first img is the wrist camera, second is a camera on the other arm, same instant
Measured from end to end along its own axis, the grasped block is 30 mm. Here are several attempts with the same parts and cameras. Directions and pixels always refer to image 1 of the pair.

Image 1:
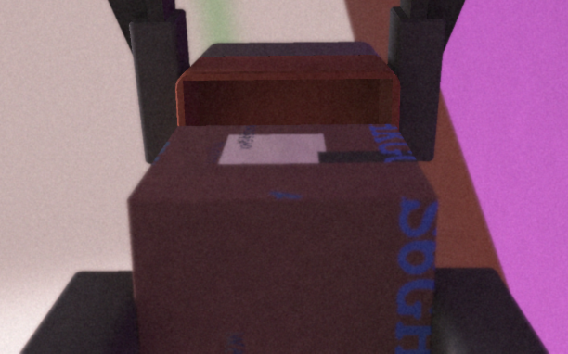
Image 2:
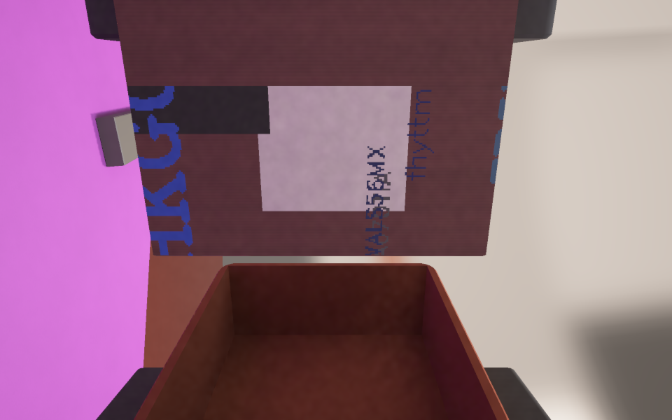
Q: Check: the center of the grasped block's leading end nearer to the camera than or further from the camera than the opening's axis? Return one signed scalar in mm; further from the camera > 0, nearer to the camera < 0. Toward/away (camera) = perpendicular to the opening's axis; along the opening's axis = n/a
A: 0.0

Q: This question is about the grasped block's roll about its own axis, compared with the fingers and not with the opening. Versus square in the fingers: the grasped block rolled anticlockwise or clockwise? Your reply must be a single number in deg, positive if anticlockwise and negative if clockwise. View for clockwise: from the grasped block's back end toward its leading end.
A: 0

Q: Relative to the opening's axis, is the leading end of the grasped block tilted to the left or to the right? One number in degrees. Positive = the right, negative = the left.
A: 0

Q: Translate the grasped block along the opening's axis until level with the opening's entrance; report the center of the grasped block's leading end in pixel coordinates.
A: [288, 177]

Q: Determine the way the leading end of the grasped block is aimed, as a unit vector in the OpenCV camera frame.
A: [0.00, -0.21, 0.98]

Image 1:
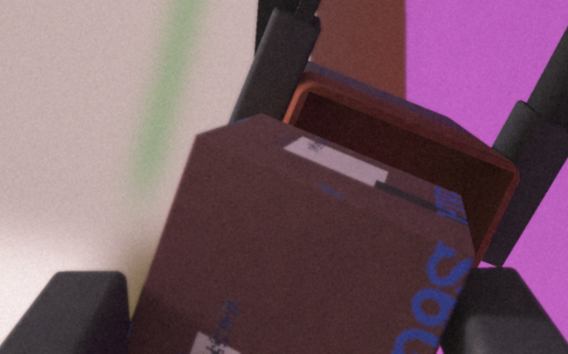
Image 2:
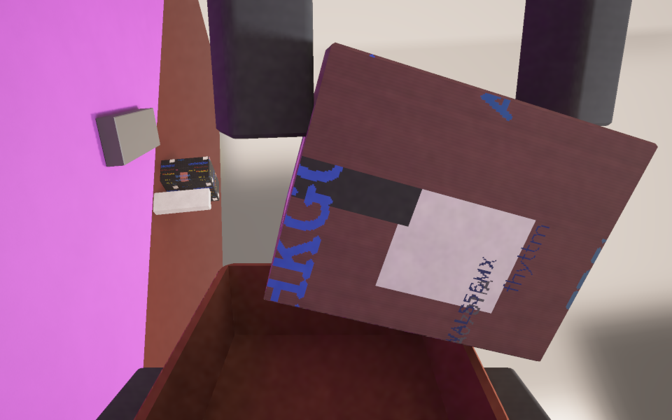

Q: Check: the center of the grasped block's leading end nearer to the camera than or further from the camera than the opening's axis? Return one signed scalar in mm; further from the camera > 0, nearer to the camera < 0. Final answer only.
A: -4.3

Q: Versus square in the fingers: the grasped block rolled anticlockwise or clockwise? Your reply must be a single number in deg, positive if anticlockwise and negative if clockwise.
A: -21

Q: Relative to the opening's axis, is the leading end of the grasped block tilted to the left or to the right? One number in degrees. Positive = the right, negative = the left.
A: 13

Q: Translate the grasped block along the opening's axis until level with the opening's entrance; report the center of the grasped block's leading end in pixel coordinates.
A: [317, 224]

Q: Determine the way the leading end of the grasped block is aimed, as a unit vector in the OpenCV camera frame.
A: [0.23, -0.03, 0.97]

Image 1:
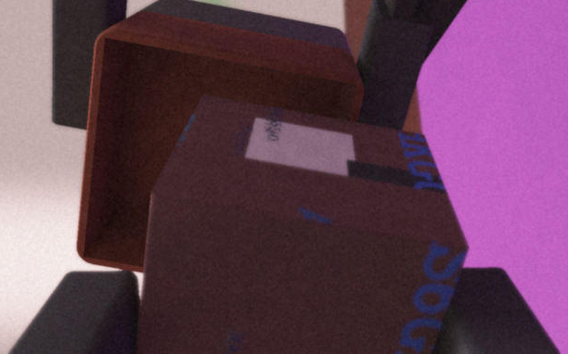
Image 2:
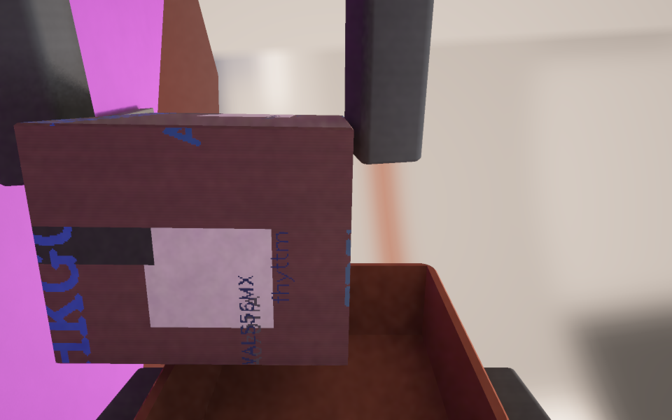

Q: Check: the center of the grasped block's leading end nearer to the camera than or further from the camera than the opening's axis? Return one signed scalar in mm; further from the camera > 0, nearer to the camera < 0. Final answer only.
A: 1.6

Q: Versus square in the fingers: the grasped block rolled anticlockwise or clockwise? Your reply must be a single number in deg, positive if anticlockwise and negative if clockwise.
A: -11

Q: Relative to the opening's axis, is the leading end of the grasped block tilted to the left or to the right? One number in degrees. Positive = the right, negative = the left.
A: 1

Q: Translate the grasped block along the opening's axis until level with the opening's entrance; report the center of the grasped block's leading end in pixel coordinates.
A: [294, 197]

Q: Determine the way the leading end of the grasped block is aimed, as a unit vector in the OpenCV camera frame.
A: [0.04, -0.34, 0.94]
